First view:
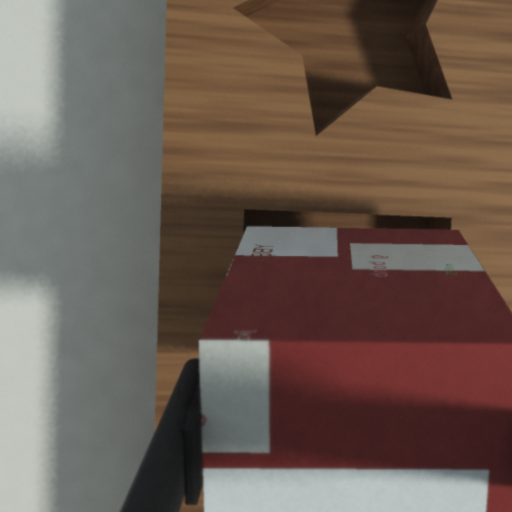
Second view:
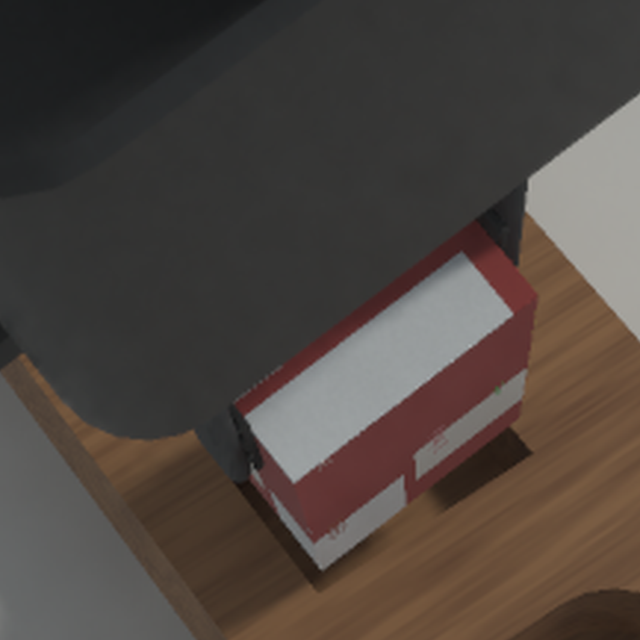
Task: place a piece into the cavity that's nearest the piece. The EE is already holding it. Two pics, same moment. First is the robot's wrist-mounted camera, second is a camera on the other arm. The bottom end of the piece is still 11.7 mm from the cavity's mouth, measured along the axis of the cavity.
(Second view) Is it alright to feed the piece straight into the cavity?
No. Swing the piece's back end 13 degrees away from the viewer, pivoting on its leading end. Twist it 2 degrees clockwise, as seen from its back end. Then guide it straight in.
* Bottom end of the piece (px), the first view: (351,297)
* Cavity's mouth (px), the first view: (346,288)
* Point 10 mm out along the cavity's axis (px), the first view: (354,294)
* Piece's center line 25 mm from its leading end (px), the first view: (355,340)
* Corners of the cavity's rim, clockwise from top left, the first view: (244,209), (451,217), (443,363), (238,362)
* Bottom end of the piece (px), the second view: (367,427)
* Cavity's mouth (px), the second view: (372,454)
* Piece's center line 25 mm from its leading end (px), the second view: (361,386)
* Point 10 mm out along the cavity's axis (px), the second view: (370,427)
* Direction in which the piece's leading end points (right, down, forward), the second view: [-0.01, 0.13, 0.99]
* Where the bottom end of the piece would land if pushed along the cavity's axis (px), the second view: (369,458)
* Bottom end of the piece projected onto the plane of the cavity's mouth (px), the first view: (342,290)
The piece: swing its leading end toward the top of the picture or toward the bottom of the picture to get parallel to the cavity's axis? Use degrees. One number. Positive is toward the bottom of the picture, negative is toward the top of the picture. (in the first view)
10
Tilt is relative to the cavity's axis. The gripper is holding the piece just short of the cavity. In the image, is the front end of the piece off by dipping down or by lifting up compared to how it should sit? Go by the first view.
up
